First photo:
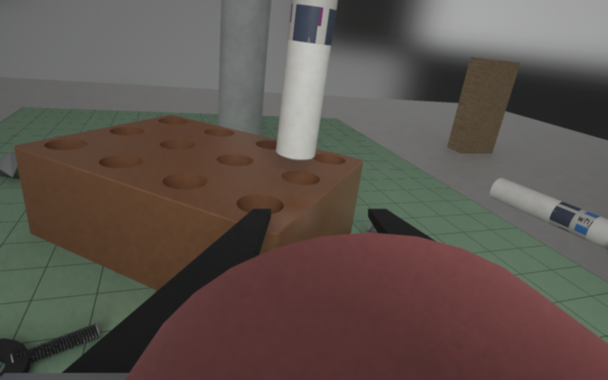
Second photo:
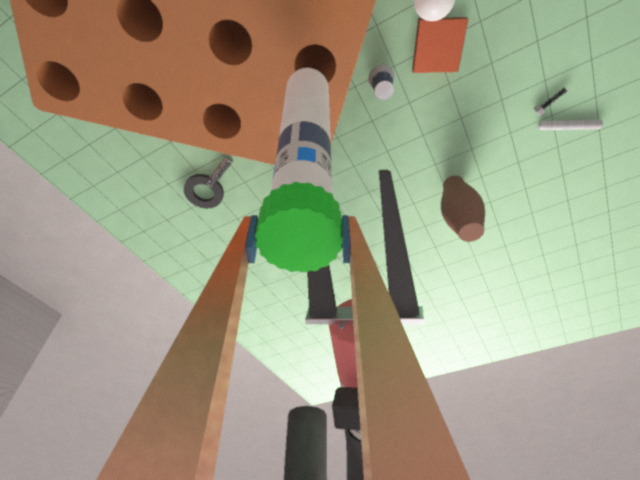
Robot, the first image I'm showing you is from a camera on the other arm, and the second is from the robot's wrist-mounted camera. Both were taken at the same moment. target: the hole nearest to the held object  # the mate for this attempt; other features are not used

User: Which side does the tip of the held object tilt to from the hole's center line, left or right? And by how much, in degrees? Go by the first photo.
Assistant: Left, 1°

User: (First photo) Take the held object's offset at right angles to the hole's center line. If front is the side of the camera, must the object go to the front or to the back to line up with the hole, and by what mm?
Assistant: To the back, 6 mm.

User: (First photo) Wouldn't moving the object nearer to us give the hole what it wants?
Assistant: No
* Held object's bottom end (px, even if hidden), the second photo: (307, 88)
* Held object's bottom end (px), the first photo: (295, 154)
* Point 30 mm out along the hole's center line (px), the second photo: (313, 87)
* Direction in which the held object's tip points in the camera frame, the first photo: [-0.13, 0.91, 0.39]
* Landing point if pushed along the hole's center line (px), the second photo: (308, 77)

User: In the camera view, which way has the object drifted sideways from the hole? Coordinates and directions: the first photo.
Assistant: To the left

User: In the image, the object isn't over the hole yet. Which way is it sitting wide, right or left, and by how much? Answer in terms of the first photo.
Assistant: Left, 5 mm
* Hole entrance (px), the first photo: (300, 177)
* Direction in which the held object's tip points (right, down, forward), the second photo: [0.00, -0.67, 0.74]
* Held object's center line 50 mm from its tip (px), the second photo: (305, 131)
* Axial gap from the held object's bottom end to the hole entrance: 17 mm
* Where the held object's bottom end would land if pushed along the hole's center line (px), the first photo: (292, 179)
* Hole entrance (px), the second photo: (315, 66)
